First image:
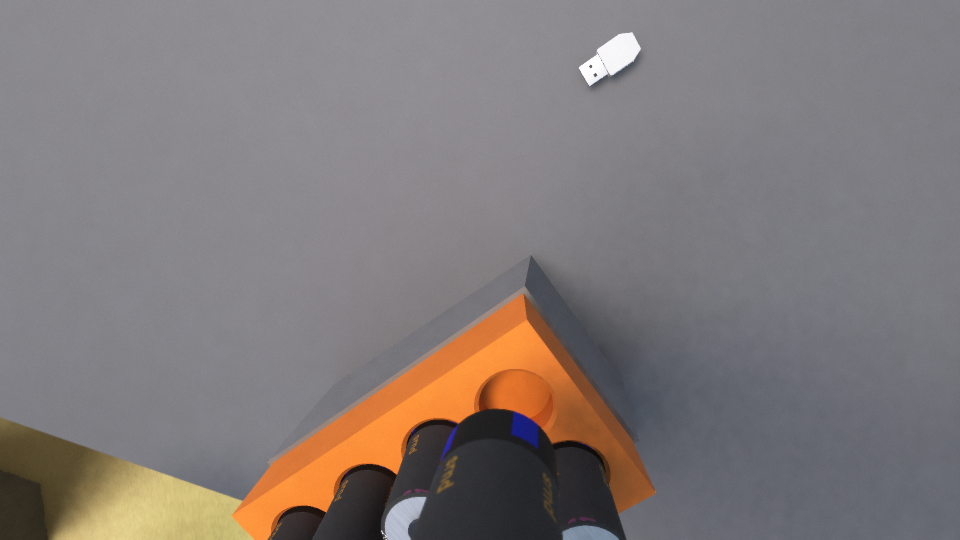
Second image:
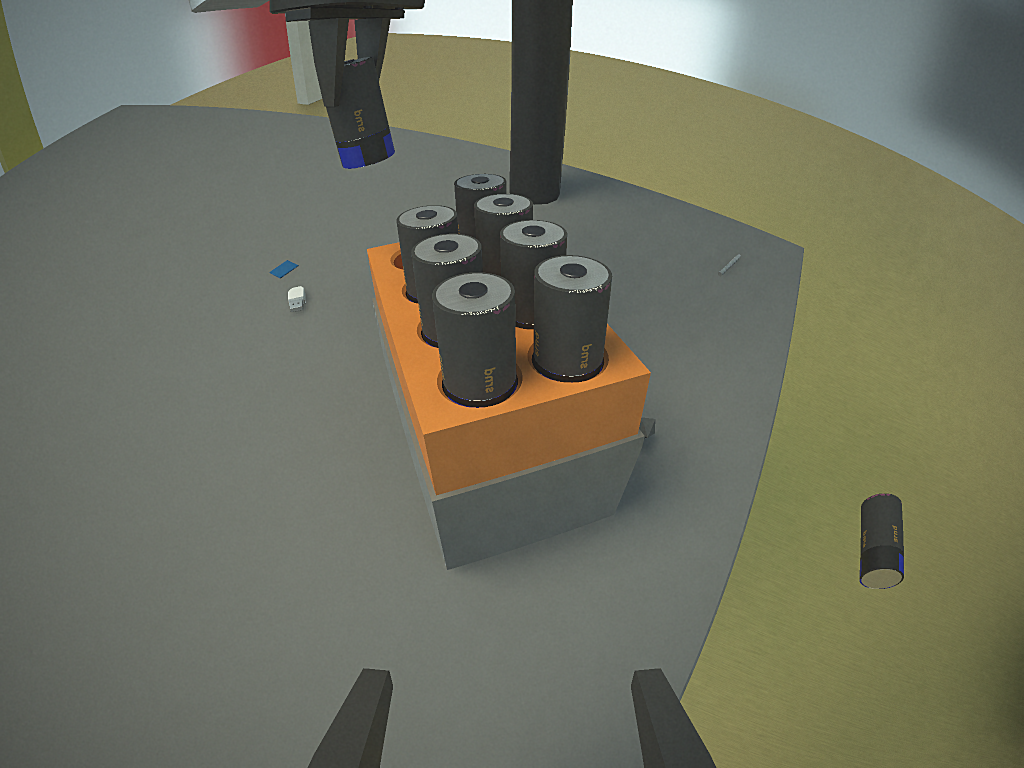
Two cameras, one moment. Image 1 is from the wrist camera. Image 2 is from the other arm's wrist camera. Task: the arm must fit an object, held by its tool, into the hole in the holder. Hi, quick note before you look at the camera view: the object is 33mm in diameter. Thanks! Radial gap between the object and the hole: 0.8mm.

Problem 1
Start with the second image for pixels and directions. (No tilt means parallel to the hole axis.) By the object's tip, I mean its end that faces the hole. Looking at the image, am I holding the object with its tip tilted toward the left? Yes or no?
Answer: No

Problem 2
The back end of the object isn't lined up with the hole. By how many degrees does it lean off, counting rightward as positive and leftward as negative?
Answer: -7°

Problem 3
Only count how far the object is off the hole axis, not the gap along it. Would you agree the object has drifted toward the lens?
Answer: No

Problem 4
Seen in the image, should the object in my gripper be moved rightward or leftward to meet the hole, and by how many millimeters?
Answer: Rightward, 24 mm

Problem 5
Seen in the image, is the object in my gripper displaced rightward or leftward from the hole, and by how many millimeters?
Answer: Leftward, 24 mm
